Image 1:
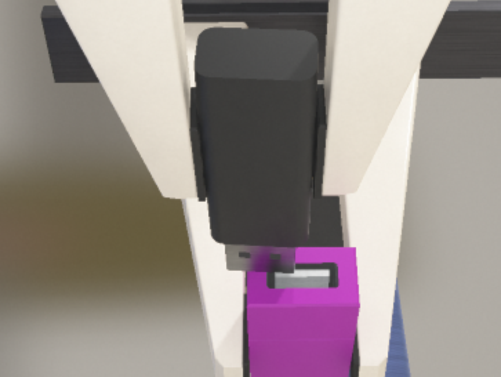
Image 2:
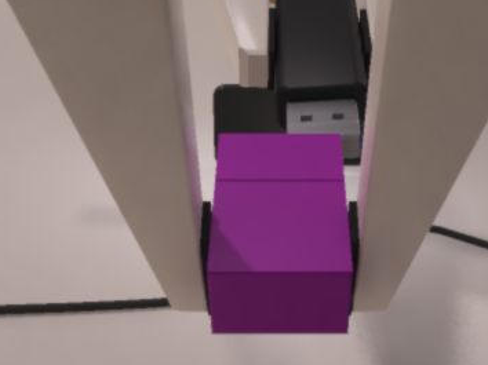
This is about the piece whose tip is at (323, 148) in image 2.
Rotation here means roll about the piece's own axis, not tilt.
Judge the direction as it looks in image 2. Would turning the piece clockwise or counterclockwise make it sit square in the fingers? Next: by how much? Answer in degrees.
5° clockwise

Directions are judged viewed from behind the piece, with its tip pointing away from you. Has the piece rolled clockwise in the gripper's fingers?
Yes
